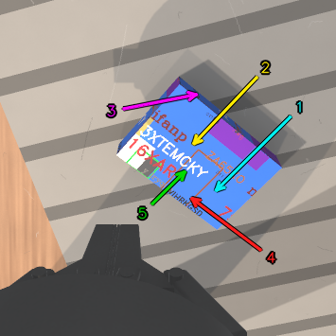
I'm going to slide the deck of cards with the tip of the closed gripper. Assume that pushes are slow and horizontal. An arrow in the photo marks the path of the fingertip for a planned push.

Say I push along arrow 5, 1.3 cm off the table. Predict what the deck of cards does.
It slides along with almost no turn.
